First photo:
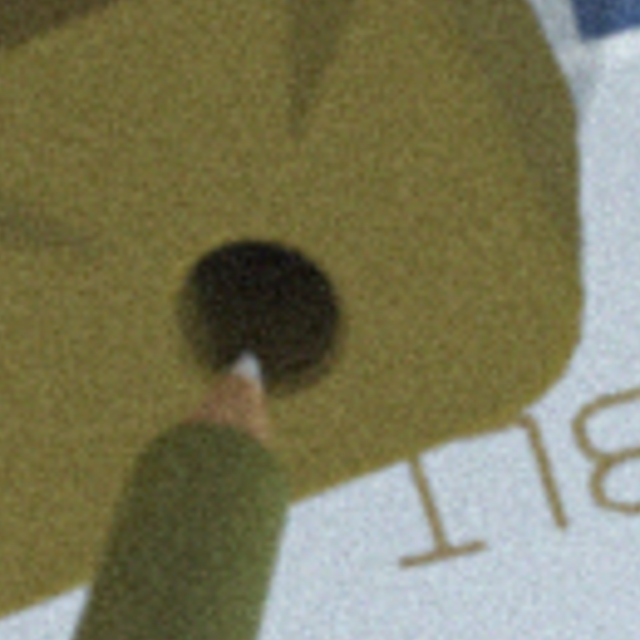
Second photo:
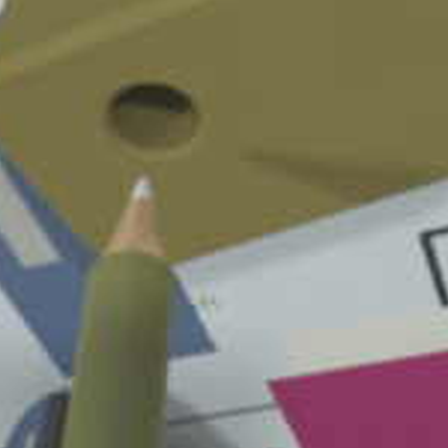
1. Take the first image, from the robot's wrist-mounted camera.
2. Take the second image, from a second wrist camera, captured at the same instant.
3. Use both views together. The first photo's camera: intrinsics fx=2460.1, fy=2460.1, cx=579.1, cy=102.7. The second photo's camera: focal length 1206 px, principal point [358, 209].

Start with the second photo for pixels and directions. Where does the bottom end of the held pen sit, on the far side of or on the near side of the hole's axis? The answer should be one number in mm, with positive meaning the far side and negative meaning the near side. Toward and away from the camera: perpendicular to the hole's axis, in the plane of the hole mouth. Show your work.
The second photo: leading end at [143, 181], hole at [154, 122]
The first photo: leading end at [247, 363], hole at [255, 318]
Let g be the gap along the axis, d the offset away from the second photo's camera, and s the offset to the right in the second photo
s ≈ -0.2 mm
In the second photo it looks 8.2 mm out along the axis: 0.66 g + 0.75 d = 8.2
In the first photo it looks 3.3 mm out along the axis: 0.47 g - 0.88 d + 0.02 s = 3.3
Solving: g = 10.4 mm, d = 1.8 mm
Answer: 1.8
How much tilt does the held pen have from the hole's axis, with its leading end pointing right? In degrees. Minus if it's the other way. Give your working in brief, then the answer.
Leading end at [143, 181]
30 mm back along its center line: [123, 355]
If it were straight, that would be at [116, 355]
The difference has a component of 7.6 px right
At about 8.55 px/mm, that's 7.6 / 8.55 = 0.9 mm
Its tail end leans asin(0.9 / 30) = 2° that way, so its leading end points left
Answer: -2
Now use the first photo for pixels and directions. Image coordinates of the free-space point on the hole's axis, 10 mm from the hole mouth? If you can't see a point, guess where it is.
[240, 381]
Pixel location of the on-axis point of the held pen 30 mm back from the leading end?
[179, 596]
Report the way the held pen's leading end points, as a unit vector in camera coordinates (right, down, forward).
[0.02, -0.38, 0.92]
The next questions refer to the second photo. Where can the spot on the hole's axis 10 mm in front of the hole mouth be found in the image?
[147, 170]
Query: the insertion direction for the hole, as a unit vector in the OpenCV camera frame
[-0.02, -0.71, 0.71]
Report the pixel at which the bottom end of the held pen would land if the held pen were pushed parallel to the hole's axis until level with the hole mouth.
[151, 131]
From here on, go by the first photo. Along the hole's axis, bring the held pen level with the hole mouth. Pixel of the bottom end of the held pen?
[262, 298]
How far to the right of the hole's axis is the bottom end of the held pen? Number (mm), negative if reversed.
0.2
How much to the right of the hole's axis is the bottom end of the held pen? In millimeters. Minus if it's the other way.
0.2
